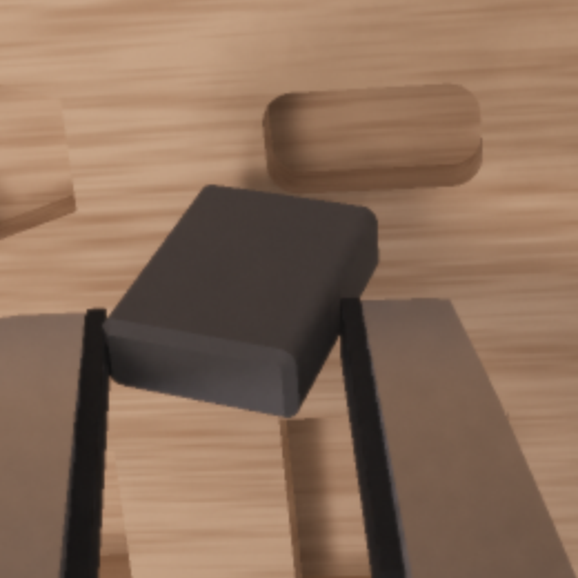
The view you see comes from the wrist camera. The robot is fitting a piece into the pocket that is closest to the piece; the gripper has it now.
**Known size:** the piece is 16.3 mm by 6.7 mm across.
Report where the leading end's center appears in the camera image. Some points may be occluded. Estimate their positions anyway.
[292, 221]
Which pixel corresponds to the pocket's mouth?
[372, 139]
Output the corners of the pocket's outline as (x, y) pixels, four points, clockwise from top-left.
[259, 94], [479, 81], [484, 184], [269, 195]
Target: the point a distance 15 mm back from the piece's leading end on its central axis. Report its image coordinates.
[229, 320]
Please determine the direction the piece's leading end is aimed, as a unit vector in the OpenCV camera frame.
[0.37, -0.51, 0.78]
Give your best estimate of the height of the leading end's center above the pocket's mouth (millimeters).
6.3
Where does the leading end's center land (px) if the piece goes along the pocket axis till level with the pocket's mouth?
[297, 194]
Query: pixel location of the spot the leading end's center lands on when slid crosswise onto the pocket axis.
[369, 165]
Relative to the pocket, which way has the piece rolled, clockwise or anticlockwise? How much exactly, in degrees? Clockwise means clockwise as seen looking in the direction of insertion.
4 degrees clockwise
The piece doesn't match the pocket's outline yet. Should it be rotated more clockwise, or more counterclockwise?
It should be rotated more counterclockwise.
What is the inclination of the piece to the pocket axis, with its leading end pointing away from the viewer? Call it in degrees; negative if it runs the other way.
-13
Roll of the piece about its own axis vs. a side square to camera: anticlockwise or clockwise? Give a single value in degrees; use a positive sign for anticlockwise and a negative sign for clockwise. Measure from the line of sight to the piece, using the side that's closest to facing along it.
30
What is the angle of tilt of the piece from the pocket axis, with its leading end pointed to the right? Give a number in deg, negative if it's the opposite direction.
14
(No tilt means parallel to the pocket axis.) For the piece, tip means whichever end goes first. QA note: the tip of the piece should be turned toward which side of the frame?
Left
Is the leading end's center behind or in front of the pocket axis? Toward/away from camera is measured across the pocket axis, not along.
behind
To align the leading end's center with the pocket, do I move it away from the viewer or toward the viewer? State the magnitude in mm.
6.4 mm toward
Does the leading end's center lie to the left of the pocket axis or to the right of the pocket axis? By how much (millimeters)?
5.9 mm left
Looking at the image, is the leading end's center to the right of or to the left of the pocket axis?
left
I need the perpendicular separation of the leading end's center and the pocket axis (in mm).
8.7
